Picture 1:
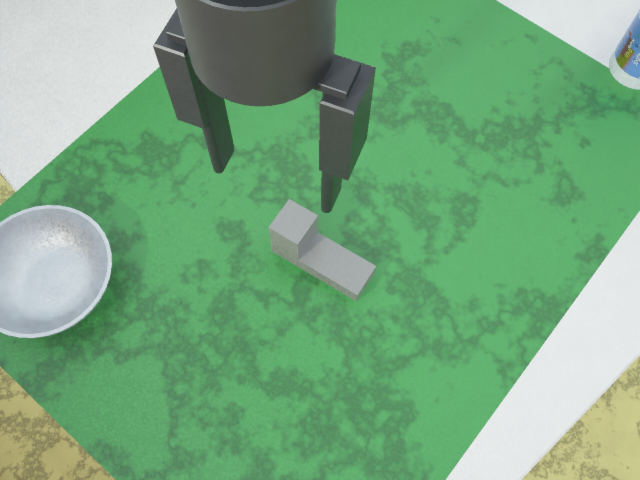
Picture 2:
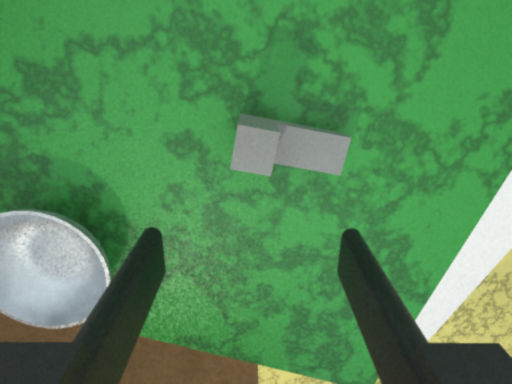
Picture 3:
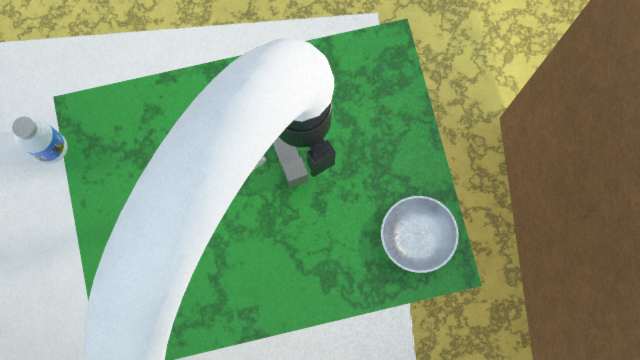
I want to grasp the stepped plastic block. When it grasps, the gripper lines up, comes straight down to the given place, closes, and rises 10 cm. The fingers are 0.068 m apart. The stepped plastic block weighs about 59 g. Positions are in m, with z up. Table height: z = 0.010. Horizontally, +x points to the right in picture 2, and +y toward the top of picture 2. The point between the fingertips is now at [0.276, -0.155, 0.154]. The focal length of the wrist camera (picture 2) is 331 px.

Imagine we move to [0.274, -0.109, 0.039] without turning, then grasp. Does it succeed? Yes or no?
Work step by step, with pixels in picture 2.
Open fingertips: [198, 98] and [300, 99]
Their height above the table: 0.029 m
Way in: clear.
Between the pads: nothing. They close 0.002 m to the side of it.
Answer: No

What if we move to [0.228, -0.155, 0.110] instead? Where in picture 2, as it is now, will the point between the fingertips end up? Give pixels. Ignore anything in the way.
[158, 206]

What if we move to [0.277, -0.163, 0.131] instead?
[255, 239]

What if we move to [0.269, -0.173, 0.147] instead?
[235, 278]

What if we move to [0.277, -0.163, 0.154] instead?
[255, 267]
